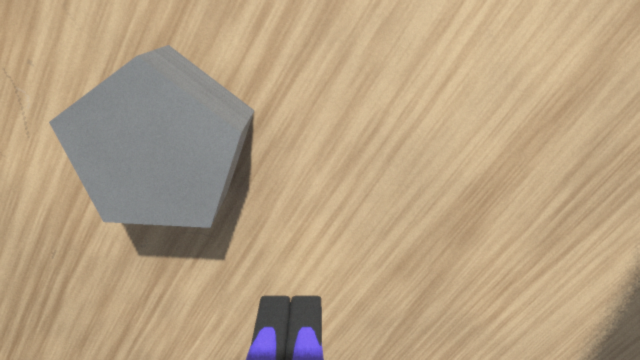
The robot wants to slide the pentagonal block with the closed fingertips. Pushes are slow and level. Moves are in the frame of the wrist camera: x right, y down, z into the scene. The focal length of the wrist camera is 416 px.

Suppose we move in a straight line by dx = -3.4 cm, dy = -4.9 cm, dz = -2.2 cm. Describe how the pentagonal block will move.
It slides along with almost no turn.

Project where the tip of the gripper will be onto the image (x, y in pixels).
(150, 146)

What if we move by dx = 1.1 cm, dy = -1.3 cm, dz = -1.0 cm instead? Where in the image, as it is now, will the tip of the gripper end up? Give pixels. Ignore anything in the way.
(329, 277)

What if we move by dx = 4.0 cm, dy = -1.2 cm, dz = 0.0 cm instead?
(421, 273)
